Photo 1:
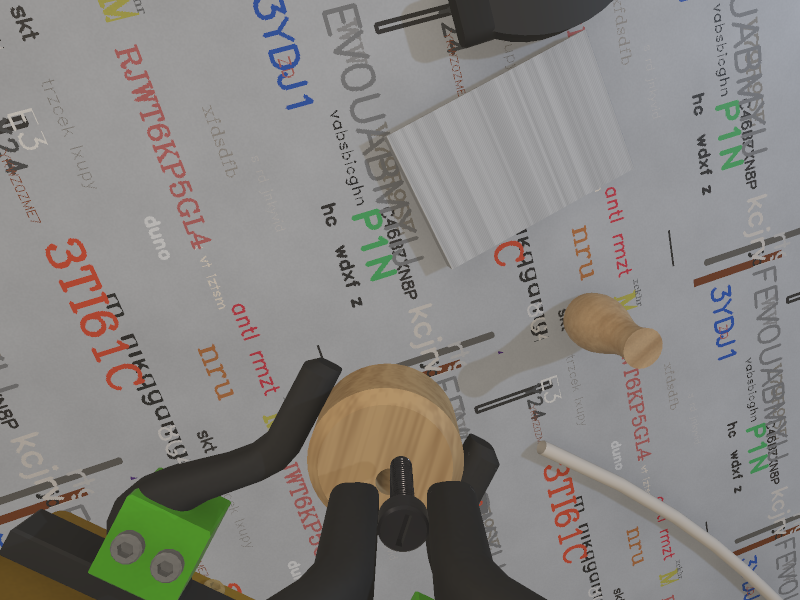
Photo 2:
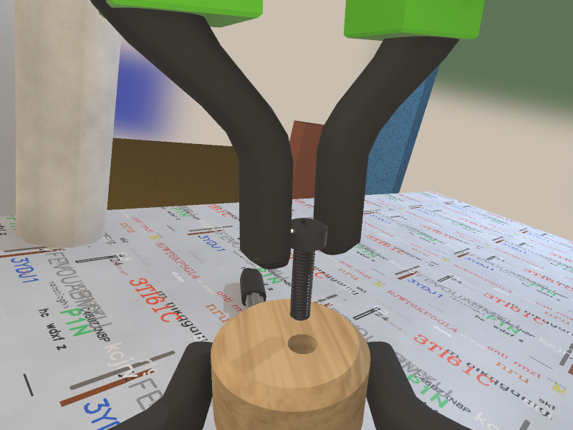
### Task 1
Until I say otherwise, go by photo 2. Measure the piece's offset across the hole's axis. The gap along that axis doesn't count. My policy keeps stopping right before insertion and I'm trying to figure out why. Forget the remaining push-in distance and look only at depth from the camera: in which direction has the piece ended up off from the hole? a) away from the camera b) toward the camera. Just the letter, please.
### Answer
a
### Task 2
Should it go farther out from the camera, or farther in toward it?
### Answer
Farther in toward the camera, 5.1 mm.
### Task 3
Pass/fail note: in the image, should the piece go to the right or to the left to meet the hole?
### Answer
To the right
